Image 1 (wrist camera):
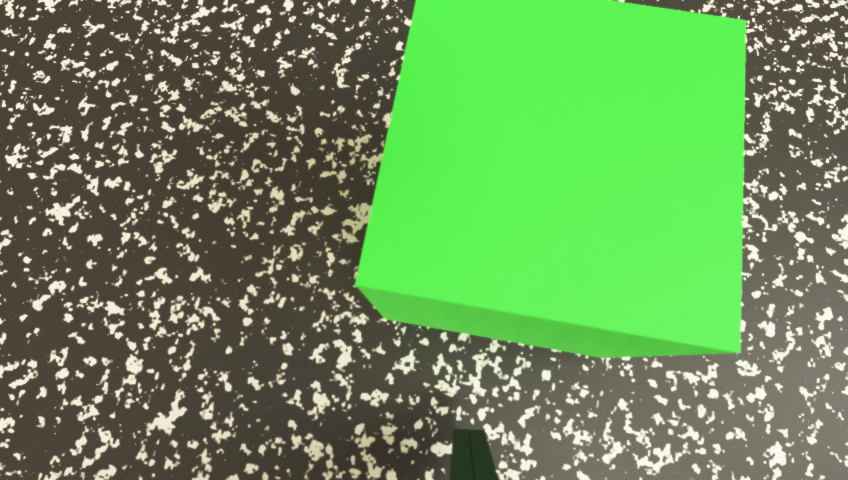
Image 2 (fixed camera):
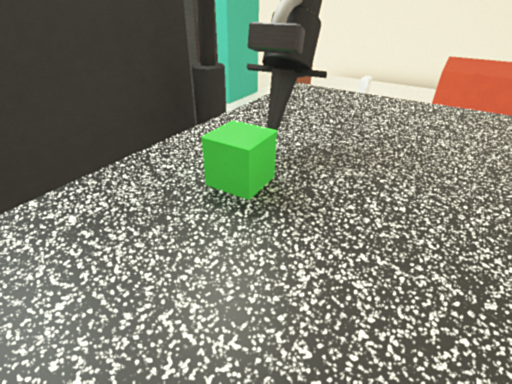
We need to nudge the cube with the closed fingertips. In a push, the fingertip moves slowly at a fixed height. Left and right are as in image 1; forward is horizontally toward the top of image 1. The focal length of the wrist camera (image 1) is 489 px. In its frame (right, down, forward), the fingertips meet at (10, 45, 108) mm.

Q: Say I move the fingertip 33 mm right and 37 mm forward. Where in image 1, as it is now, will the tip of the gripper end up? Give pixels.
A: (602, 277)

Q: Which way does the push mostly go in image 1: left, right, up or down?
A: up

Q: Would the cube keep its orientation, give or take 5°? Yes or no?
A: No

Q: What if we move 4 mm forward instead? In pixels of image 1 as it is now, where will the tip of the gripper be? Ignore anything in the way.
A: (466, 423)

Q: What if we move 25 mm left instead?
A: (356, 443)

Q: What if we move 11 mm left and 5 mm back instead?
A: (419, 470)
